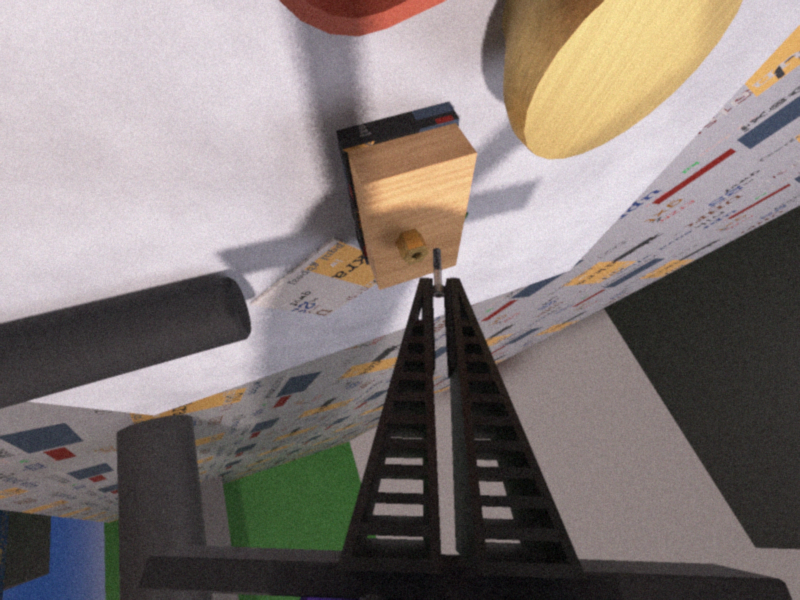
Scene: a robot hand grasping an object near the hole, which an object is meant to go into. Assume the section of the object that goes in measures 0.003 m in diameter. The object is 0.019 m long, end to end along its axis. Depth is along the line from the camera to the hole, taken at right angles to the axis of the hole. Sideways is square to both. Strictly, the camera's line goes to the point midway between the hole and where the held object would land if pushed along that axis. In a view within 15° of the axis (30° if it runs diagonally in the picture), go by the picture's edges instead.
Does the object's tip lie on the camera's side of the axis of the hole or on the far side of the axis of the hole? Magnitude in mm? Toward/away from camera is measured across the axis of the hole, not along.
Camera's side, 2 mm
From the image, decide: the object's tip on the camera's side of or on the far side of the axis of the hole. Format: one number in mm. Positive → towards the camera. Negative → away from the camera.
2
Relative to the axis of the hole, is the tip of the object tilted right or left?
Right
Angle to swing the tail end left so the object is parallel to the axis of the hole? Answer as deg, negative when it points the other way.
-19.7
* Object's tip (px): [436, 249]
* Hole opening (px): [416, 256]
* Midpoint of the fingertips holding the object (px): [438, 285]
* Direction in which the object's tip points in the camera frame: [0.03, -0.87, 0.49]
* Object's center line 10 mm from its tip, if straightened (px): [447, 271]
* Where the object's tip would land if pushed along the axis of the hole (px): [433, 243]
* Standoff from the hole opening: 3 mm
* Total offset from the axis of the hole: 8 mm
